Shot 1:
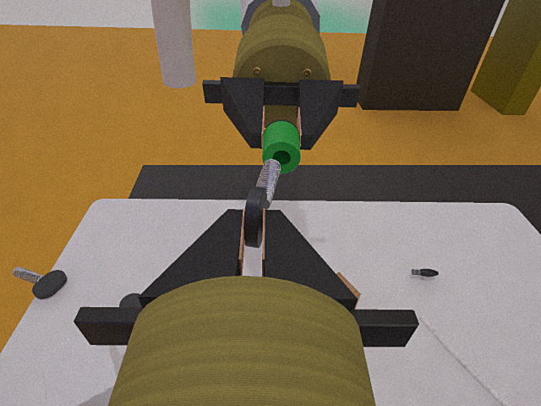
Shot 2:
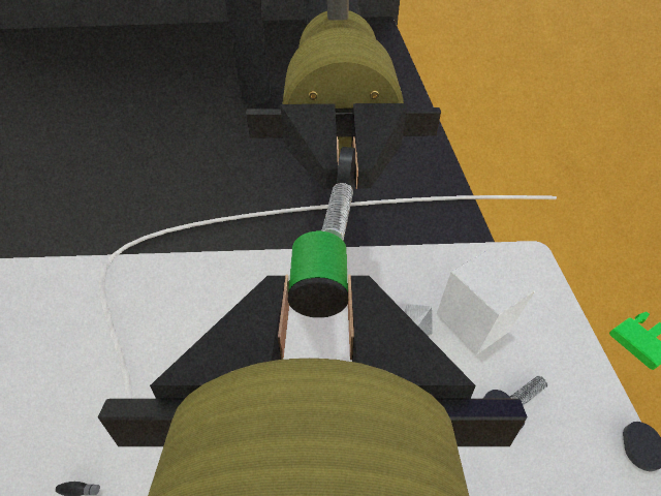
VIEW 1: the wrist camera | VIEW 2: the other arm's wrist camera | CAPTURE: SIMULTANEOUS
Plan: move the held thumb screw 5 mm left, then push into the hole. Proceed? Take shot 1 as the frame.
Not yet. That move goes the wrong way. Swing the held thumb screw's rear end 10° right, pivoting on its leading end. Shift the held thumb screw 5 mm right. Then guide it straight in.

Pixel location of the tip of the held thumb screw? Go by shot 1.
[272, 166]

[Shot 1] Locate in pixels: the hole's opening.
[281, 158]

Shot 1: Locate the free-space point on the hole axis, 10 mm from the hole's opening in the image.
[281, 168]

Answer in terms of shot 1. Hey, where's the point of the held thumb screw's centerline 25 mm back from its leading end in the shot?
[263, 194]

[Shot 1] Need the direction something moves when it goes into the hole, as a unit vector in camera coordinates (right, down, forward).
[0.02, -0.66, 0.75]

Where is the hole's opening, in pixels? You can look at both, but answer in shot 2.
[319, 249]

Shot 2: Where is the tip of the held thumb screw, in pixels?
[332, 237]

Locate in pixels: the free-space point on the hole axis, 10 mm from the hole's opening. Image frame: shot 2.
[319, 232]

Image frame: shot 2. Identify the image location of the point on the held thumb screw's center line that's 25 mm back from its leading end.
[340, 199]

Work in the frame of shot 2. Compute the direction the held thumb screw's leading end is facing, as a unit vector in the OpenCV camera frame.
[-0.17, 0.72, -0.67]

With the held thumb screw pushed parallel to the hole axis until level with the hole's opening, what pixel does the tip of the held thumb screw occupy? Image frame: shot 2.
[332, 250]

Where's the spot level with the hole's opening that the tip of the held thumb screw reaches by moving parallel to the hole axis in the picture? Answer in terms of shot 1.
[272, 158]

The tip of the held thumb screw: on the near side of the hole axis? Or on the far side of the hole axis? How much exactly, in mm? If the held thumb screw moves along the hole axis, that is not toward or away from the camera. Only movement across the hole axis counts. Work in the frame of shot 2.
0 mm
